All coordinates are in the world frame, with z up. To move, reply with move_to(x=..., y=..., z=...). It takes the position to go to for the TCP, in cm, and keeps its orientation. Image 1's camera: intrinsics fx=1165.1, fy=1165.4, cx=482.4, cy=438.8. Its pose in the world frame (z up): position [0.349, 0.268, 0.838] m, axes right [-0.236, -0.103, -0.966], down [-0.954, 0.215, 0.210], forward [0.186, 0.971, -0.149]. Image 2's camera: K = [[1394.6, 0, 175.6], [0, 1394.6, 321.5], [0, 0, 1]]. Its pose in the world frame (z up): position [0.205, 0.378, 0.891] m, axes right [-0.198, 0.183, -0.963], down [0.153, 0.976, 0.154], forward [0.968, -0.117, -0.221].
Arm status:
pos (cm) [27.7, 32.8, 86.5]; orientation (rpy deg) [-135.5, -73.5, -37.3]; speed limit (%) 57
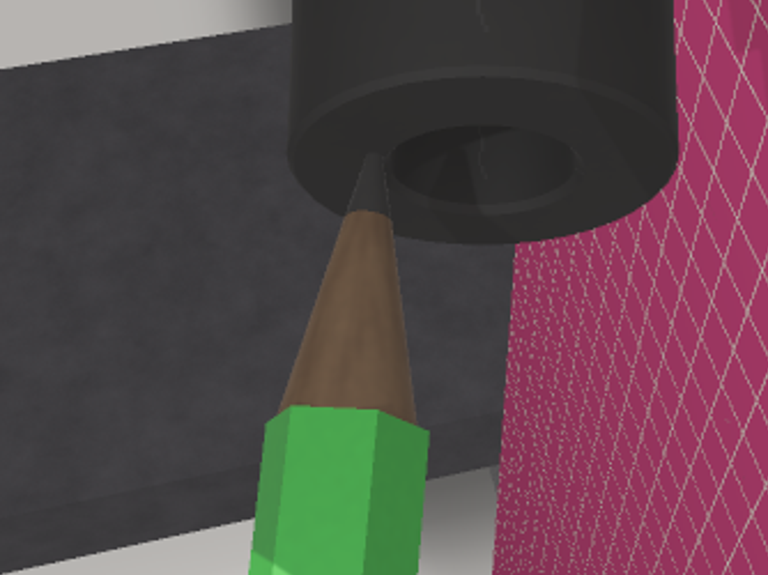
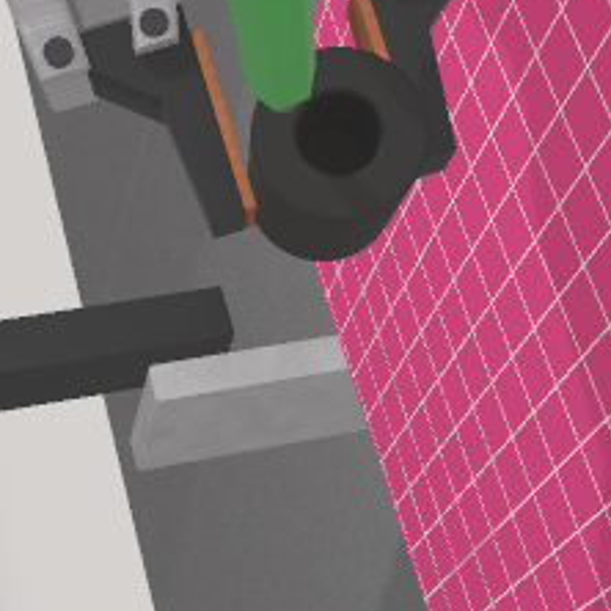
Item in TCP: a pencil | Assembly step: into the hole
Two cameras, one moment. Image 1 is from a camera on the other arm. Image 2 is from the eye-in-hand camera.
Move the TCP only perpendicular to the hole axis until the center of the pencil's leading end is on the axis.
move_to(x=27.5, y=33.2, z=85.8)
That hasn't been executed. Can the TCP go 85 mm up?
move_to(x=27.7, y=32.8, z=95.0)
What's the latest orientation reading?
[-135.5, -73.5, -37.3]
